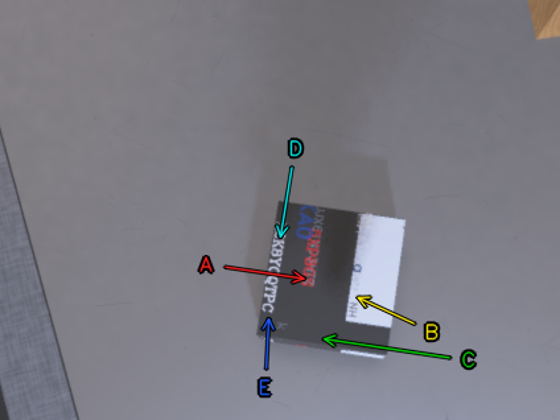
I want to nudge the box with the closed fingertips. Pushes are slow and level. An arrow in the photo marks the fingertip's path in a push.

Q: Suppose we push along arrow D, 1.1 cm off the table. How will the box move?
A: It slides, and turns counterclockwise by about 20° (seen from above).
